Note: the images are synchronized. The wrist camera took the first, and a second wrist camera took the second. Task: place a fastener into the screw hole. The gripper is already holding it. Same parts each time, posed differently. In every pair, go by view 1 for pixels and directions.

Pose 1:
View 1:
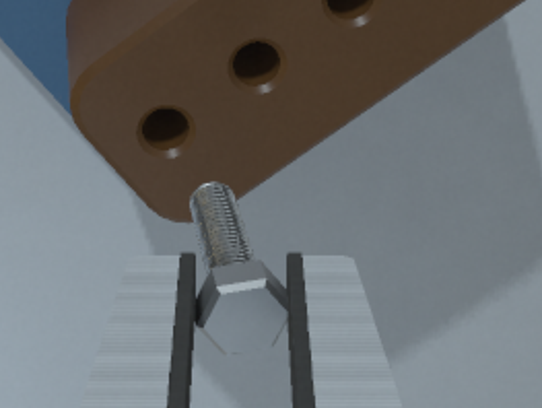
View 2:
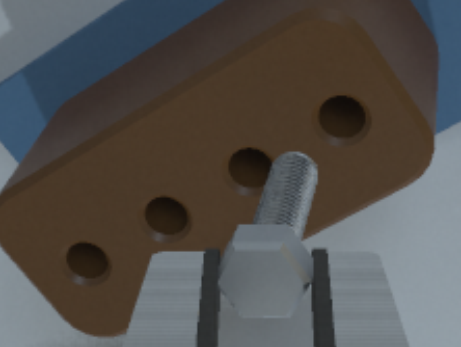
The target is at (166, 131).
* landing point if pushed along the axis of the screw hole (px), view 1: (196, 138)
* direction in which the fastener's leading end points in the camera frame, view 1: [-0.16, -0.50, 0.85]

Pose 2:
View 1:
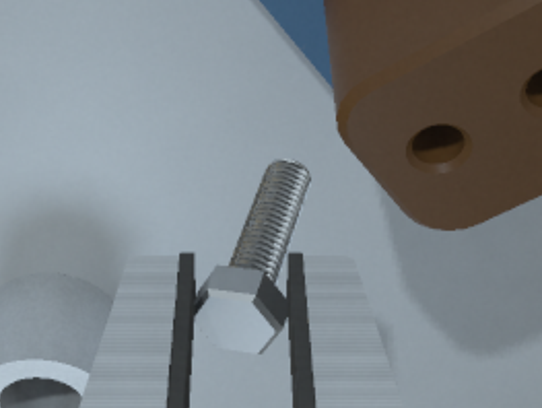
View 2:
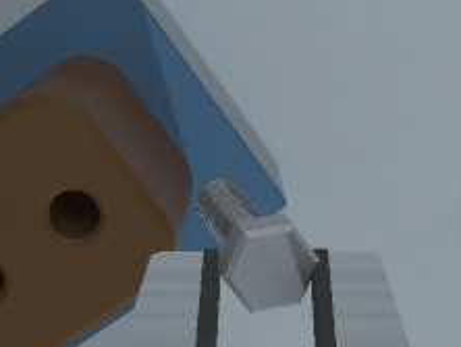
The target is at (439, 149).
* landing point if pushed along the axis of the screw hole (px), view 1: (288, 165)
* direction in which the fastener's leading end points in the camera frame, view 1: [0.26, -0.65, 0.72]

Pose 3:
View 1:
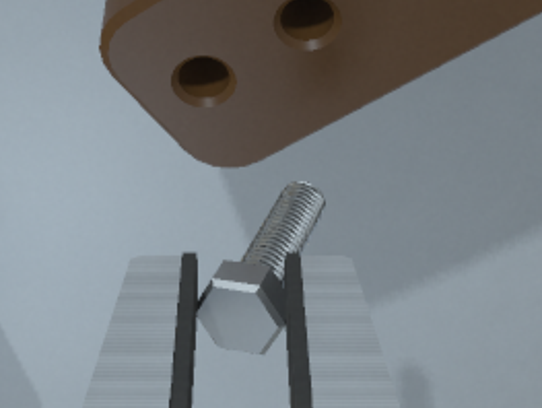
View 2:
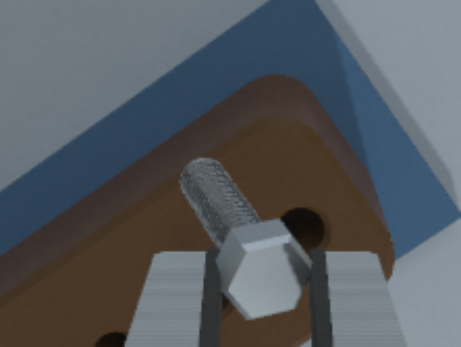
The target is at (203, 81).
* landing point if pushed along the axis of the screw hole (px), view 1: (300, 144)
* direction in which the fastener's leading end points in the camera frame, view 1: [0.33, -0.50, 0.80]

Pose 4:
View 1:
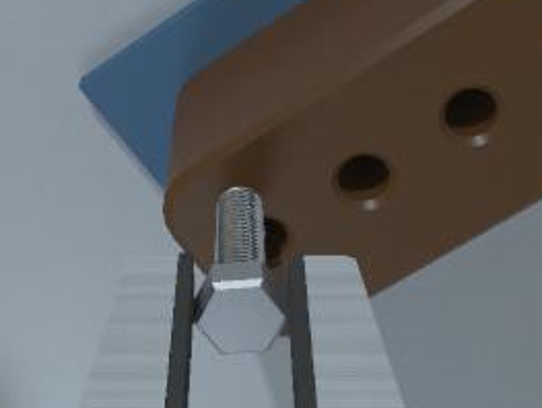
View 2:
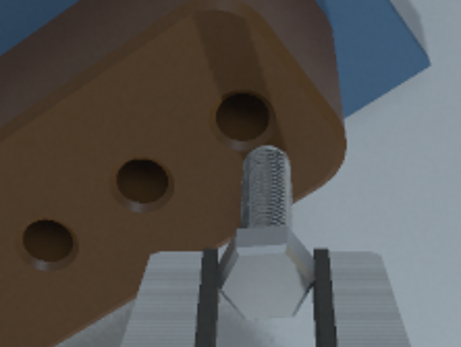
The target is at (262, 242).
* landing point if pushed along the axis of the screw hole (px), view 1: (240, 203)
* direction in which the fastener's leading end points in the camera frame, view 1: [-0.01, -0.47, 0.88]
